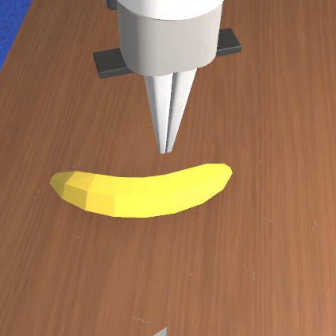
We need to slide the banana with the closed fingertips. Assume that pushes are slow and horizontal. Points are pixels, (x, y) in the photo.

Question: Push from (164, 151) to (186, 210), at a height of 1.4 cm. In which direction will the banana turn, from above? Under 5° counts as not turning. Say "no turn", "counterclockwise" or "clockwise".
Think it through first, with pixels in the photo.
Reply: In the photo, it goes mostly down.
The center of mass is at (142, 191).
The push's line passes right of the center of mass.
Pushing down, right of the center of mass, turns it clockwise.
Answer: clockwise
